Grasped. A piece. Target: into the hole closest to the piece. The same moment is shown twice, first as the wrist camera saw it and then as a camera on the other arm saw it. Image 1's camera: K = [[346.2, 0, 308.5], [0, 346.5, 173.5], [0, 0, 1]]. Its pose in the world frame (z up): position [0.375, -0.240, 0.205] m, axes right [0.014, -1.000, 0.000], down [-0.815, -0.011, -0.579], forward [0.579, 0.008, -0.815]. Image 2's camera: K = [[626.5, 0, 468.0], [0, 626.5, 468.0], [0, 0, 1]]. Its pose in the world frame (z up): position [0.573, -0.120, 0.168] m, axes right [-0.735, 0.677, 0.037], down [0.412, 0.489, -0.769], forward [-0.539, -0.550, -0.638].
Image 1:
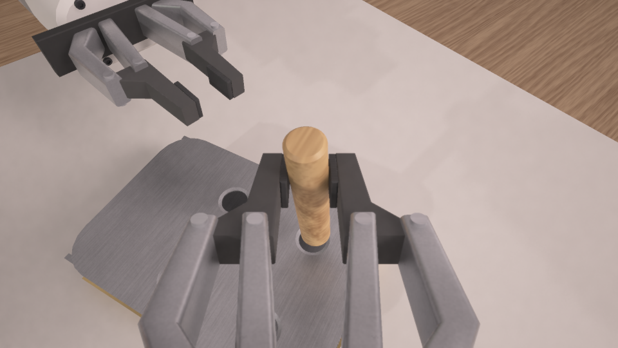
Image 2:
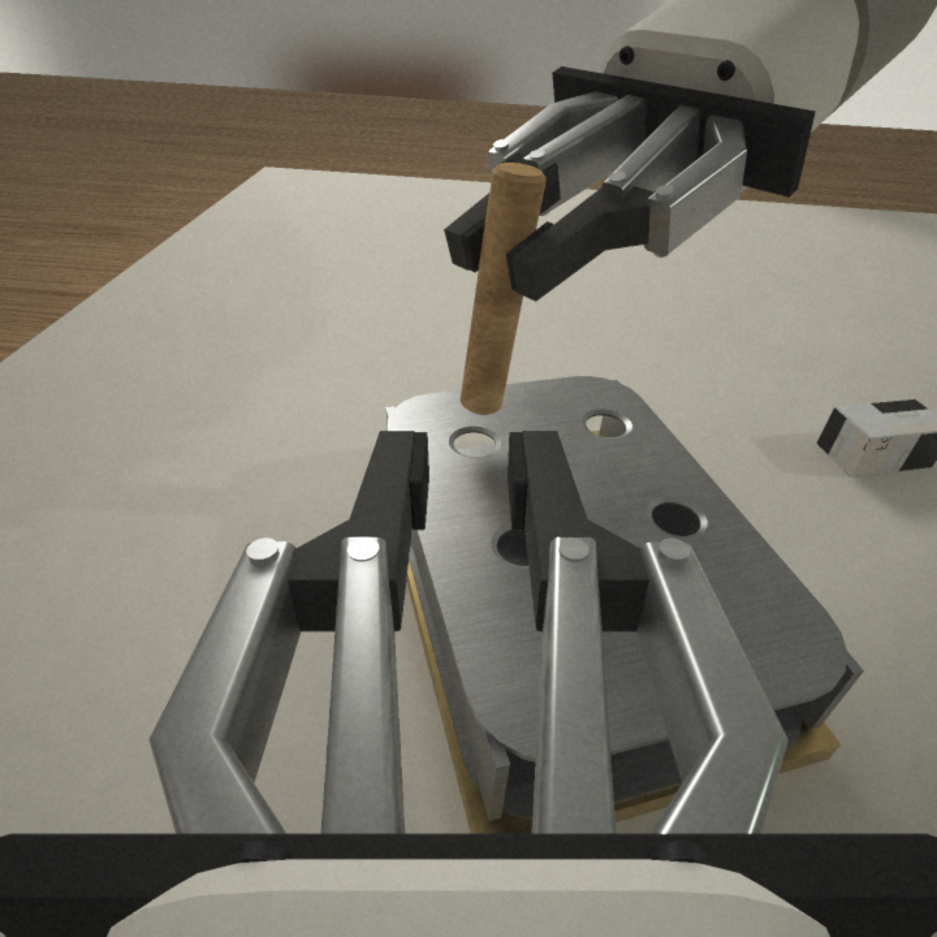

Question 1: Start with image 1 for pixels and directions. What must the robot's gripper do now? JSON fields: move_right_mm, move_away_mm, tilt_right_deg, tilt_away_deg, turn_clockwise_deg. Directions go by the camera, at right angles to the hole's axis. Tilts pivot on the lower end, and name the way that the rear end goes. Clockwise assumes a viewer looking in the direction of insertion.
{"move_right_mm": -1.4, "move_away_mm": 3.0, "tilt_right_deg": 3, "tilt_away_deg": 4, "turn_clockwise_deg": 0}
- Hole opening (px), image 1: (312,238)
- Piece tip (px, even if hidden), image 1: (315,233)
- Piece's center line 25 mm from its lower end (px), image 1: (312,210)
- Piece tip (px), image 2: (480,404)
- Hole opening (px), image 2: (474,441)
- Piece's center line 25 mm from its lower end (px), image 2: (492,337)
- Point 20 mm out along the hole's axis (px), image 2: (477,392)
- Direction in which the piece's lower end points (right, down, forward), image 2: [-0.13, 0.76, 0.63]
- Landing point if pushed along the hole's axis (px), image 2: (478,436)
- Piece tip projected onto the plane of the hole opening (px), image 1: (315,244)

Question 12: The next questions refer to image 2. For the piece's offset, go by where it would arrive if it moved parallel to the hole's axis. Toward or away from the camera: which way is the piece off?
Away from the camera

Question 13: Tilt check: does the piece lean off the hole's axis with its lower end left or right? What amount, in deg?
5° left
